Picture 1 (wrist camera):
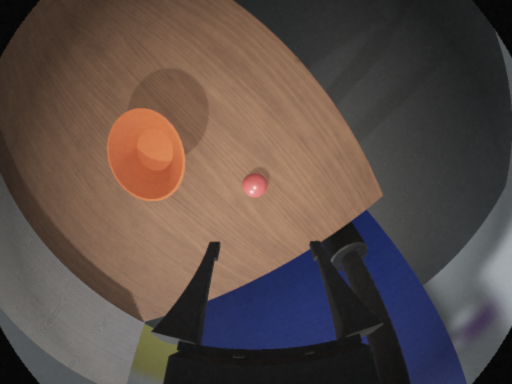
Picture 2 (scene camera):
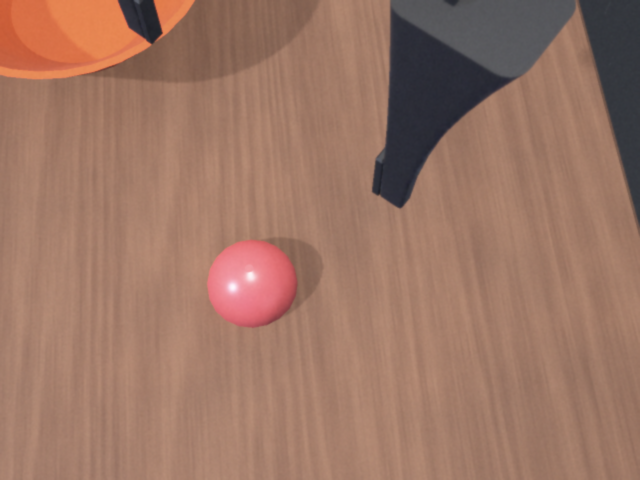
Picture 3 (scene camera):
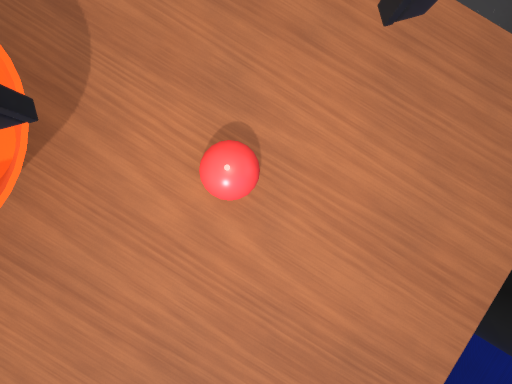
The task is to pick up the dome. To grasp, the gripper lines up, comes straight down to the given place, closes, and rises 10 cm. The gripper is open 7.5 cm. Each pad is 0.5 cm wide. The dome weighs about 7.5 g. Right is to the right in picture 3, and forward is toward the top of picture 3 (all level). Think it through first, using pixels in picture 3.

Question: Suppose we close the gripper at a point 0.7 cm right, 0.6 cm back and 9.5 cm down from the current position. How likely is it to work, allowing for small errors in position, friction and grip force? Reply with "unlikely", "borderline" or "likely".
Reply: Open fingertips: (177, 173) and (323, 133)
Their height above the table: 3.6 cm
Way in: clear.
Between the pads: nothing. They close 1.8 cm short of it.
Answer: unlikely
